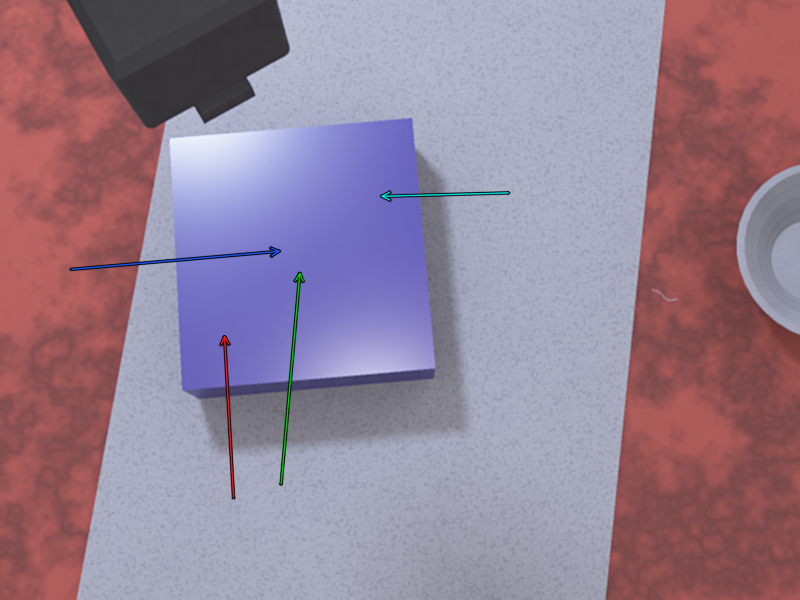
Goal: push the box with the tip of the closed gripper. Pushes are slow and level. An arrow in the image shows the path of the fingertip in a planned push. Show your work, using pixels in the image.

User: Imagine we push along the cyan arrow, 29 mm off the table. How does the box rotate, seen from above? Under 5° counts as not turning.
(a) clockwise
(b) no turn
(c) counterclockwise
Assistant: Center of mass: (303, 260)
Path: (508, 192) to (382, 196)
Looking along the push, its line passes 27 mm right of the center of mass.
Pushing on the right turns it counterclockwise.
Answer: c
